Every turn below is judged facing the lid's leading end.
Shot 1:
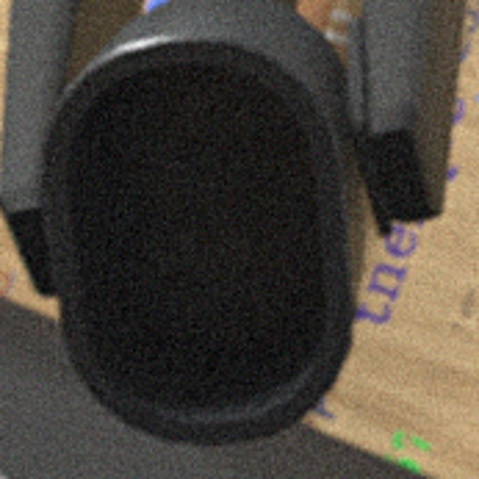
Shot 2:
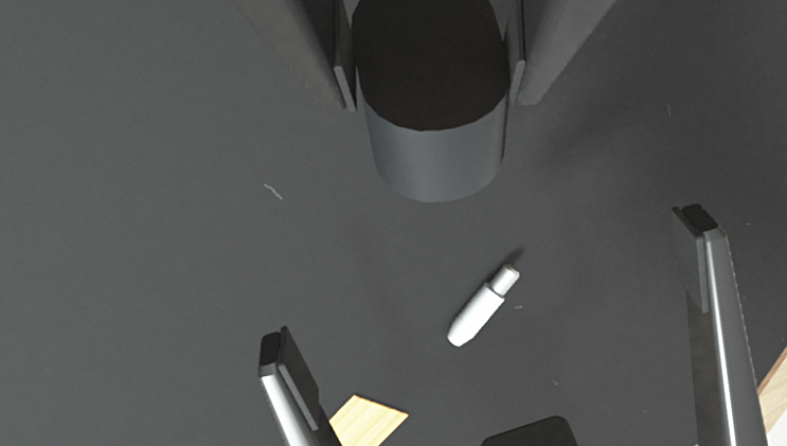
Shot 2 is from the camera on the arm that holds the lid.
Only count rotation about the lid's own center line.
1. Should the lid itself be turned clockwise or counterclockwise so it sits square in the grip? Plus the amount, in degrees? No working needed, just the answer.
8° counterclockwise
